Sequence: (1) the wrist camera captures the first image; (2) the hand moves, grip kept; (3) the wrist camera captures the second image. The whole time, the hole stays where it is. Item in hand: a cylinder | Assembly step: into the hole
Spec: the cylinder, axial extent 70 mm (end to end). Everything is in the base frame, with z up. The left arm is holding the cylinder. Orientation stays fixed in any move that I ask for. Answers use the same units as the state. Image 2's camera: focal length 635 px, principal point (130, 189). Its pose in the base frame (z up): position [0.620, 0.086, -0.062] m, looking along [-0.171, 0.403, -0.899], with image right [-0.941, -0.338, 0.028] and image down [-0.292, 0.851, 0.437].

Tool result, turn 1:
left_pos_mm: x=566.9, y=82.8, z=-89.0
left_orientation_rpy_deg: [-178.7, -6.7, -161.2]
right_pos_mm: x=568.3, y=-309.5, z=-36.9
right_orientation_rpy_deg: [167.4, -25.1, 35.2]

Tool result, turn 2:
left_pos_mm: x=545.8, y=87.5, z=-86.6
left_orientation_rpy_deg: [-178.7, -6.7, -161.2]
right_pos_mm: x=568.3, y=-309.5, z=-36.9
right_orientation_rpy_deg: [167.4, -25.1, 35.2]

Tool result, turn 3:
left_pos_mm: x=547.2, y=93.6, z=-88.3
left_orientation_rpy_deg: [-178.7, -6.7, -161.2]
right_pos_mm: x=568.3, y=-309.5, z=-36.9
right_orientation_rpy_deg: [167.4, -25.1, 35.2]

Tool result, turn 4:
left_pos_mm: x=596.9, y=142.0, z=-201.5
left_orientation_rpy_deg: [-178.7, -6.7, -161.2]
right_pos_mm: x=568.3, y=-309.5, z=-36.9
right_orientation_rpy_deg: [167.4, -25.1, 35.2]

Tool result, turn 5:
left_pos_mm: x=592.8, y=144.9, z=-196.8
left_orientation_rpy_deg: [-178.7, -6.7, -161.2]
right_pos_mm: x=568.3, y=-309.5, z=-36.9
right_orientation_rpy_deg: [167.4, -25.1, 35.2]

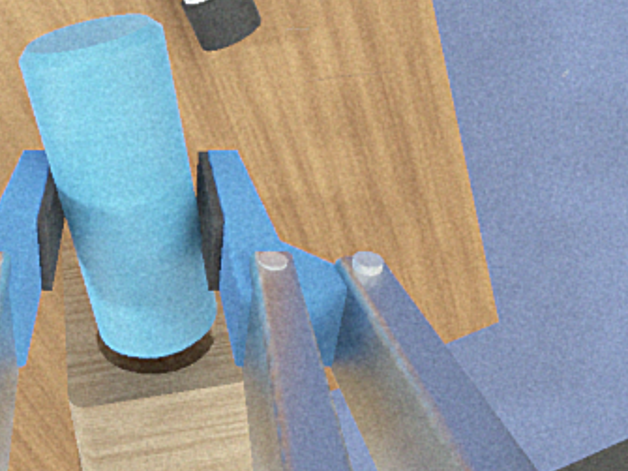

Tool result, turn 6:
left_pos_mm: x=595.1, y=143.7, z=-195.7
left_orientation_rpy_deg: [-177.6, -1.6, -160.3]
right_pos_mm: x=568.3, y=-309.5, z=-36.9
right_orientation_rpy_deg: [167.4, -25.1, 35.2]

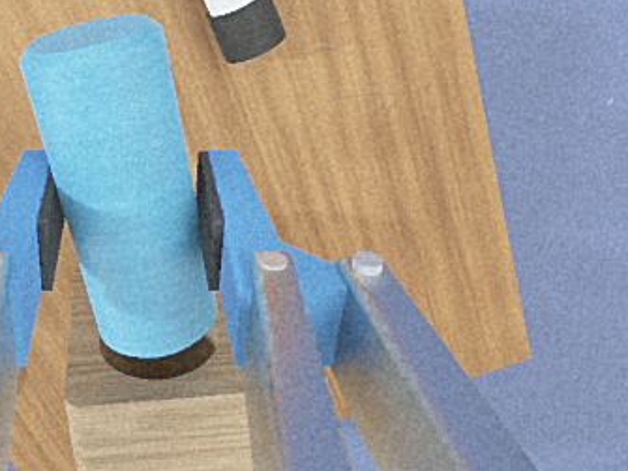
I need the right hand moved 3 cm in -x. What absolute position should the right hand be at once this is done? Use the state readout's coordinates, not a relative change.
x=538.3, y=-309.5, z=-36.9

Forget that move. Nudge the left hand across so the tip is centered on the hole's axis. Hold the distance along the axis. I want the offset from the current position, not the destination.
x=0.5, y=0.2, z=-5.8

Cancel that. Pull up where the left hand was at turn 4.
x=596.9, y=142.0, z=-201.5
